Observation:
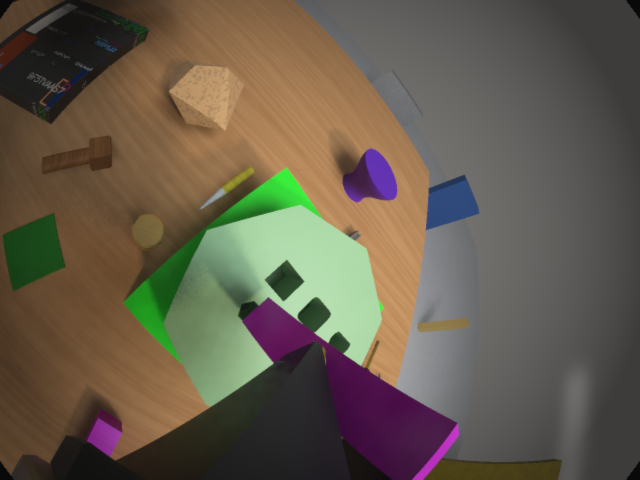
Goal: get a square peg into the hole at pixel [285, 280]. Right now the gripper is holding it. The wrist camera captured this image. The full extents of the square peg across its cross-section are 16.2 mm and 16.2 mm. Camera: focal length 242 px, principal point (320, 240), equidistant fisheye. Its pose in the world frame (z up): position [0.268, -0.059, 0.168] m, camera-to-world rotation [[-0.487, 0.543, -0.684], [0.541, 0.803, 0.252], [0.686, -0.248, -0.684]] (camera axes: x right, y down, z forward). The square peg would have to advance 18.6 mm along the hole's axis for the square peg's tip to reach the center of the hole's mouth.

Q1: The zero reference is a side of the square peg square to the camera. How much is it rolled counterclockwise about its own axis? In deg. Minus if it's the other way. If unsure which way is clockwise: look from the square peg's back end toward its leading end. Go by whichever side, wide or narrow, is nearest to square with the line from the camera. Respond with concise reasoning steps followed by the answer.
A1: Across its leading end, its midline runs from (252, 332) to (278, 308)
Square to the camera, that would run from (253, 332) to (278, 308)
So it's rolled about 0°
So: 0

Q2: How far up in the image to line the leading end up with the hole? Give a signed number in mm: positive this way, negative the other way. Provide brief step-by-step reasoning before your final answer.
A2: Leading end at (265, 320), hole at (285, 280)
Gap along the axis ≈ 18.6 mm
Pushed straight in, it lands at (256, 310)
Its miss has a component of 27.7 px down in the image
Scale that way ≈ 1.84 px/mm
Offset = 27.7 / 1.84 = 15.1 mm
So: 15.1

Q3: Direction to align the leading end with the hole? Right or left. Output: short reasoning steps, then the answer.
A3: Leading end at (265, 320), hole at (285, 280)
Gap along the axis ≈ 18.6 mm
Pushed straight in, it lands at (256, 310)
Its miss has a component of 29.6 px left
Scale that way ≈ 1.81 px/mm
Offset = 29.6 / 1.81 = 16.4 mm
So: Right

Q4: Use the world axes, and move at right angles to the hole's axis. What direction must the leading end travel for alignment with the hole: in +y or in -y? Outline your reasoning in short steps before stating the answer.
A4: Move right ≈ 16.4 mm, along [-0.75, 0.60, 0.28]
Move down in the image ≈ -15.0 mm, along [0.56, 0.80, -0.23]
y: 16.4 × 0.6 + -15.0 × 0.8 = -2.2 mm
So: -y

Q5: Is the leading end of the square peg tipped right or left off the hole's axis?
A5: Left

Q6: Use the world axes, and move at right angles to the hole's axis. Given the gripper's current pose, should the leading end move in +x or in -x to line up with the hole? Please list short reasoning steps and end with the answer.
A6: Move right ≈ 16.4 mm, along [-0.75, 0.60, 0.28]
Move down in the image ≈ -15.0 mm, along [0.56, 0.80, -0.23]
x: 16.4 × -0.75 + -15.0 × 0.56 = -20.7 mm
So: -x

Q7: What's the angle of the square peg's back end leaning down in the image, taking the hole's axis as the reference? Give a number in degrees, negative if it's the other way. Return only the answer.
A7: 7

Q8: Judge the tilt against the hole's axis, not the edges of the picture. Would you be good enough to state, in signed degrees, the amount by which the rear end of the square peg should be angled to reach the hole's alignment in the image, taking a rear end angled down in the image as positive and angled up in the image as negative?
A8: -7°

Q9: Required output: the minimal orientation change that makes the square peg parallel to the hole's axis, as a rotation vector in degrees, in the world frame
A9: [9, 1, -4]

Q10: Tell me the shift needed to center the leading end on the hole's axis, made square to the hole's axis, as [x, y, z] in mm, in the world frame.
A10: [-20.6, -2.1, 8.1]

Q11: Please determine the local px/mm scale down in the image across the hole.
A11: 1.8

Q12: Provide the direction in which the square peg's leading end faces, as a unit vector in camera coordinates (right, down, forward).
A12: [-0.56, -0.11, 0.82]
